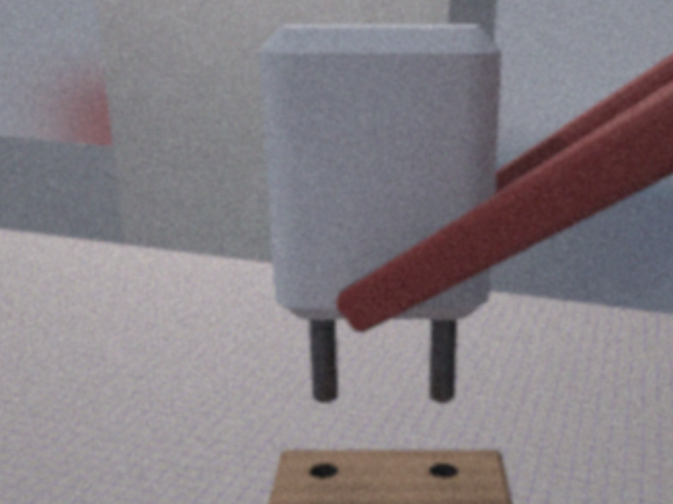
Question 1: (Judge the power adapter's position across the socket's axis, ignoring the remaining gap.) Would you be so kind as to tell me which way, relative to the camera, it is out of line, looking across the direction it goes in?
Away from the camera

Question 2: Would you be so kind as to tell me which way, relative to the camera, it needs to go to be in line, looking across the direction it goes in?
Toward the camera

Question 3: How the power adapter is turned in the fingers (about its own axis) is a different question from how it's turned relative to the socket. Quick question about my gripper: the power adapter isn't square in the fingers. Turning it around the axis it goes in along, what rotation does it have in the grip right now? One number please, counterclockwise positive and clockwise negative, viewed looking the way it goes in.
14.5°

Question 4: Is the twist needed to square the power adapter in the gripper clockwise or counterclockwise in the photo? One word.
clockwise

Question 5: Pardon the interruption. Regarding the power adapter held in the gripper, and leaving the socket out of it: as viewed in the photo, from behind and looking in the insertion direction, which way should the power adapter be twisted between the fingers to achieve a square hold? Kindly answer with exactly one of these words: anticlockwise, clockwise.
clockwise
